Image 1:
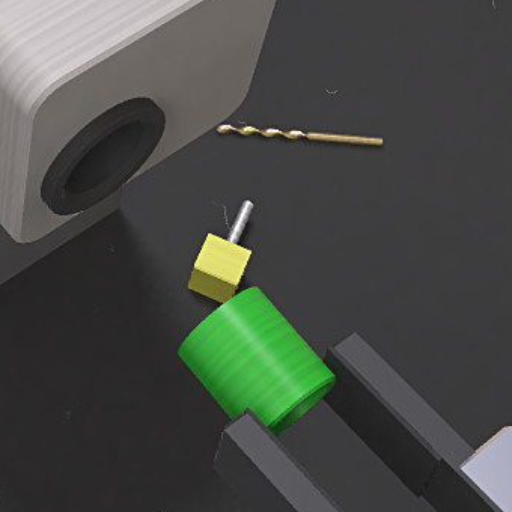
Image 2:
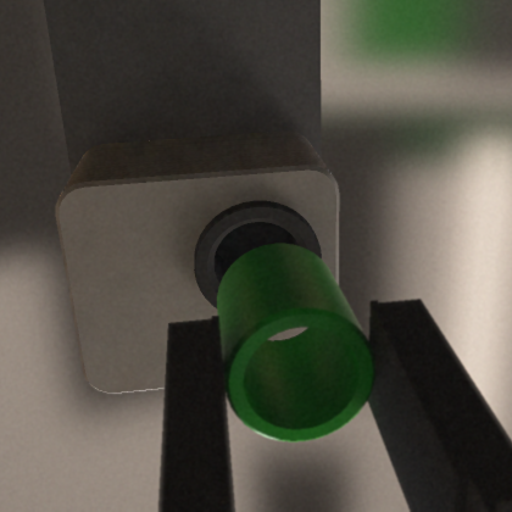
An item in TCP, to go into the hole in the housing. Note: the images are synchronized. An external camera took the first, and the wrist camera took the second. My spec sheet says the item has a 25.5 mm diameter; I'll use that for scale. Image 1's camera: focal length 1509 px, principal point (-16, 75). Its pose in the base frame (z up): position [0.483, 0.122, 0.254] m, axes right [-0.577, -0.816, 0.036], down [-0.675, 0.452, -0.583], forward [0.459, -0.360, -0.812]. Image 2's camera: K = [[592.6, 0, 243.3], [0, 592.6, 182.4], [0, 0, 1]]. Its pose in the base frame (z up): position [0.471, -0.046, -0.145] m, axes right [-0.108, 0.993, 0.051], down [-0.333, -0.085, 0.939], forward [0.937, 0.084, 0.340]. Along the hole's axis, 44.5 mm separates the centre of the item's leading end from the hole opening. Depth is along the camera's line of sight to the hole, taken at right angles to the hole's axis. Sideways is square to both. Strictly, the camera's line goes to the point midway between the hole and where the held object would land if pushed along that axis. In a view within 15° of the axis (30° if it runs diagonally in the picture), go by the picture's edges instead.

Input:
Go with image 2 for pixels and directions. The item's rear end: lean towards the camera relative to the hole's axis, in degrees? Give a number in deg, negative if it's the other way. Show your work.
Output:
If it were straight, the item would be seen about 32° from end-on
It's seen about 28° from end-on
Its rear end leans 32 - 28 = 4° closer to the camera, so its leading end points farther from the camera
Final answer: 4
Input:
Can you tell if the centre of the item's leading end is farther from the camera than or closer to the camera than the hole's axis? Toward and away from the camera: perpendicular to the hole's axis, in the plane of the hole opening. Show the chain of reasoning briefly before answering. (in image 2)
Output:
Image 2: leading end at (277, 299), hole at (258, 265)
Image 1: leading end at (218, 321), hole at (109, 163)
Let g be the gap along the axis, d the offset away from image 2's camera, and s the offset to the right in image 2
s ≈ 2.4 mm
In image 2 it looks 7.8 mm out along the axis: 0.47 g + 0.88 d - 0.01 s = 7.8
In image 1 it looks 46.5 mm out along the axis: 0.93 g - 0.35 d - 0.1 s = 46.5
Solving: g = 44.6 mm, d = -14.9 mm
Final answer: Closer
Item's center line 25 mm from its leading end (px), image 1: (286, 401)
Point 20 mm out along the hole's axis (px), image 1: (160, 219)
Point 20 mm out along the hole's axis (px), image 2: (267, 301)
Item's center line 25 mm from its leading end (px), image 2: (298, 367)
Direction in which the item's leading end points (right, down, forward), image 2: [-0.09, -0.27, 0.96]
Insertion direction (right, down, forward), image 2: [-0.09, -0.33, 0.94]
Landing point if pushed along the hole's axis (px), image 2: (255, 217)
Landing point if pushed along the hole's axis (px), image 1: (103, 194)
